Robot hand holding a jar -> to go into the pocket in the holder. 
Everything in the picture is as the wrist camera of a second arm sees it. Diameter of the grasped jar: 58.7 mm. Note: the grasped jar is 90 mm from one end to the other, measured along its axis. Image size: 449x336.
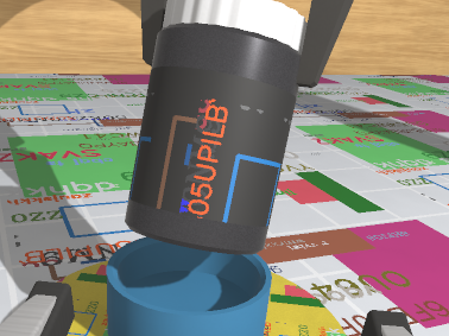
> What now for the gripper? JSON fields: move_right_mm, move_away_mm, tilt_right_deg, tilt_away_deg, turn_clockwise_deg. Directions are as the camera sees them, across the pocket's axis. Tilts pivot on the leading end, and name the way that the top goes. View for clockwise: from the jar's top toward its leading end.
{"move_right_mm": -0.9, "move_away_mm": 1.1, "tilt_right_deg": -7, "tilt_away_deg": -18, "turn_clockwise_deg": 0}
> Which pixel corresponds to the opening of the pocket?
(189, 268)
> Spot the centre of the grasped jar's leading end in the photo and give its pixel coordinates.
(193, 238)
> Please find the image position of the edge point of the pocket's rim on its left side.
(118, 263)
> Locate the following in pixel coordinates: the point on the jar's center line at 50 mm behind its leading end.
(217, 117)
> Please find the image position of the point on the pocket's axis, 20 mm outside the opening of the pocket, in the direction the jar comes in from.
(192, 226)
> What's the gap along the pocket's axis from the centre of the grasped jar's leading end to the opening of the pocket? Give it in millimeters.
15.2 mm
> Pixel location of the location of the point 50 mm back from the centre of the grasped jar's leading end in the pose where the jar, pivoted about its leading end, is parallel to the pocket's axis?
(201, 118)
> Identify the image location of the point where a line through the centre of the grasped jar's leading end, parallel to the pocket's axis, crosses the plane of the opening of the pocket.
(191, 269)
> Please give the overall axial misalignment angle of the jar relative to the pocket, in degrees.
19°
